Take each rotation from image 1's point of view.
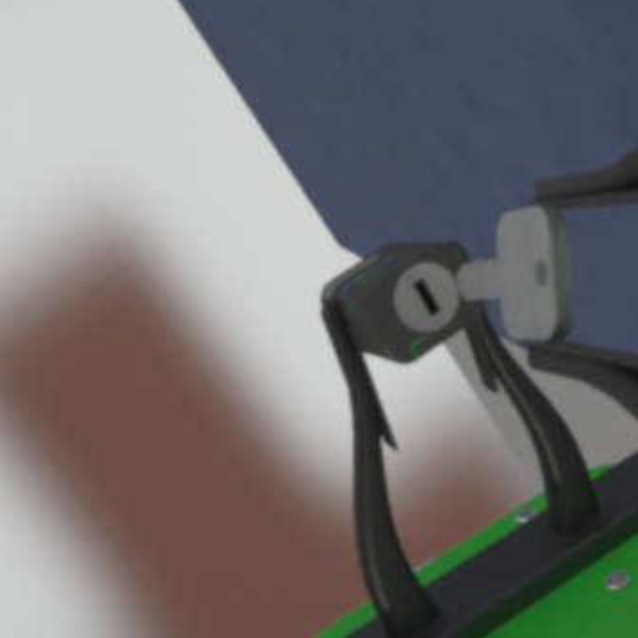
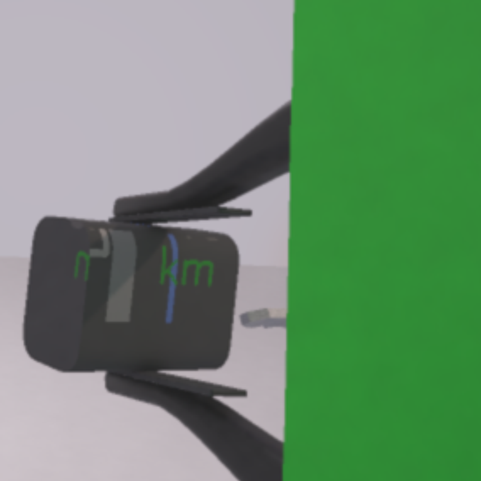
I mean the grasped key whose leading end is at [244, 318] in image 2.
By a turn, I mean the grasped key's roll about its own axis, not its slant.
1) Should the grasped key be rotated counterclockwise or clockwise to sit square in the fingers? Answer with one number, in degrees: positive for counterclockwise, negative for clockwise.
-6
